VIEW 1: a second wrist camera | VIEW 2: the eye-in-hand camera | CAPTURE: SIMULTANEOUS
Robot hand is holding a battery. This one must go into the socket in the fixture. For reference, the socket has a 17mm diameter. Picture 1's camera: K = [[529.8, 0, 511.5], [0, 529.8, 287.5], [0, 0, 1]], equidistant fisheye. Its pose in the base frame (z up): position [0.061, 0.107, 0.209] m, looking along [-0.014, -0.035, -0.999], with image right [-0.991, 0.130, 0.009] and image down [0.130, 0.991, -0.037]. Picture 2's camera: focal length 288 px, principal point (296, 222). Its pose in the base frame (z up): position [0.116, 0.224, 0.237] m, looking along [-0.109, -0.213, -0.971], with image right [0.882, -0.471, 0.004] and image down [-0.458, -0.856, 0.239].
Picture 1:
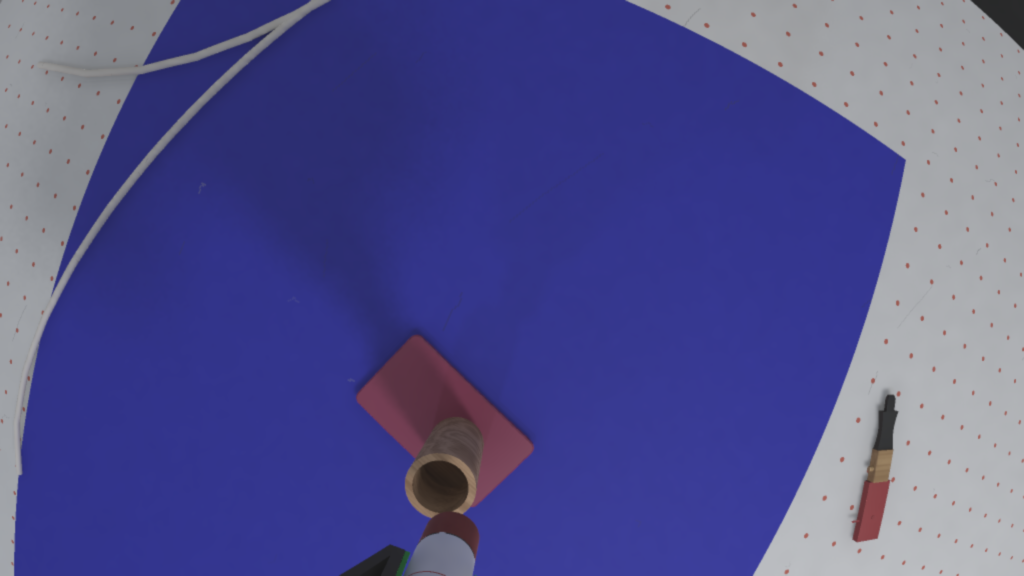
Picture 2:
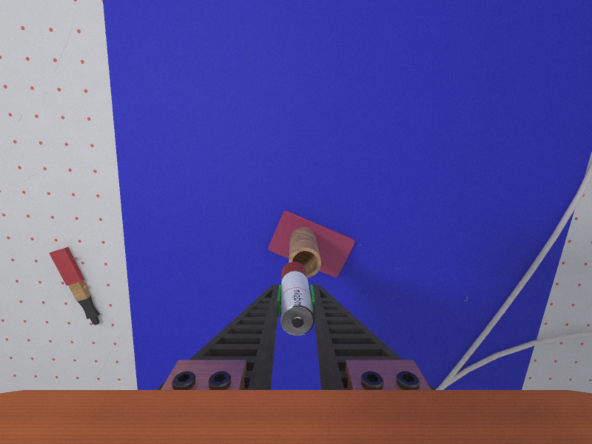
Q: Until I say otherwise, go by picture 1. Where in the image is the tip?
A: (452, 535)
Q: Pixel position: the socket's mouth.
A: (440, 487)
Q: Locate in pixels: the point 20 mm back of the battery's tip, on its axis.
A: (440, 570)
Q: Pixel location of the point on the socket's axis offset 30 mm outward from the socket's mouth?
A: (425, 526)
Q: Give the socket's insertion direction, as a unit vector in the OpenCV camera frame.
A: [-0.01, 0.04, 1.00]
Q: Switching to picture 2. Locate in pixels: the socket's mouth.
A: (305, 263)
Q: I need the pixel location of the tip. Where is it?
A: (294, 272)
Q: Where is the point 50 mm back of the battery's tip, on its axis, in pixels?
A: (297, 321)
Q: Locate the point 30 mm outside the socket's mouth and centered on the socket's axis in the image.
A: (306, 283)
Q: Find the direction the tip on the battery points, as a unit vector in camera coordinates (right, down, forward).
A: [-0.04, -0.23, 0.97]
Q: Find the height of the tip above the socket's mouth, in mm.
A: 23.0 mm
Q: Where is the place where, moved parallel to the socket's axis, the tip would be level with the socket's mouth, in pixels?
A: (294, 258)
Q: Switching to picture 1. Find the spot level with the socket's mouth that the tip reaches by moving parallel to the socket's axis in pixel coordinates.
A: (459, 504)
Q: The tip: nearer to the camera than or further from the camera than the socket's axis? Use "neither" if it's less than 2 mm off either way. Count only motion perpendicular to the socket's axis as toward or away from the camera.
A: further
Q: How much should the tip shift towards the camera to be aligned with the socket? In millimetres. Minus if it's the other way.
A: 3.6
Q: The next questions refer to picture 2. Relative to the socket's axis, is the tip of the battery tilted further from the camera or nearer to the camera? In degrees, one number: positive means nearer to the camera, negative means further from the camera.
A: -1
